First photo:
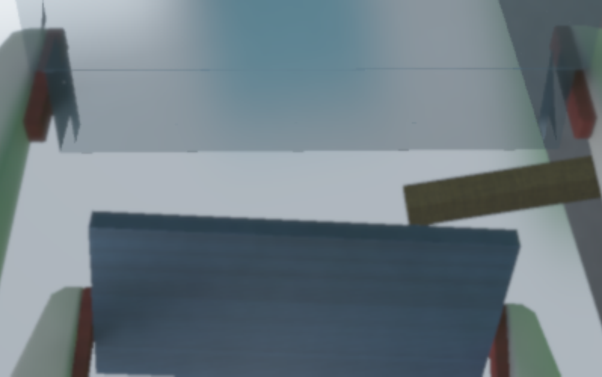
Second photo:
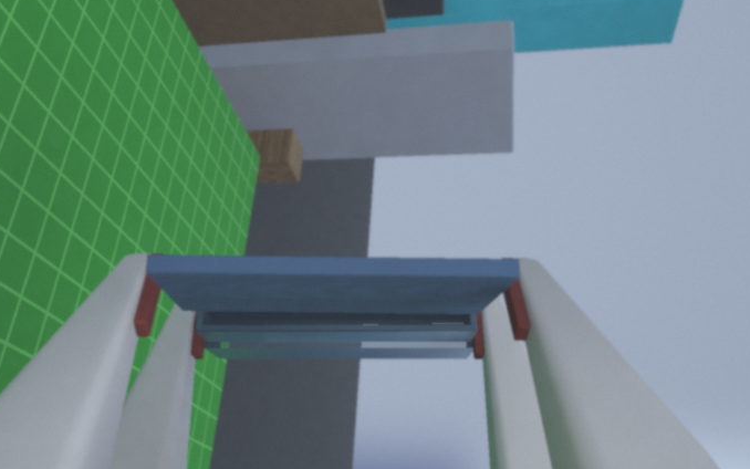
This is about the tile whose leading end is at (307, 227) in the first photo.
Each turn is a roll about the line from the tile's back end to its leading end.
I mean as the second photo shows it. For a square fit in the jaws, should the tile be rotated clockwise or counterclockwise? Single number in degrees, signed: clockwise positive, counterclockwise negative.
0
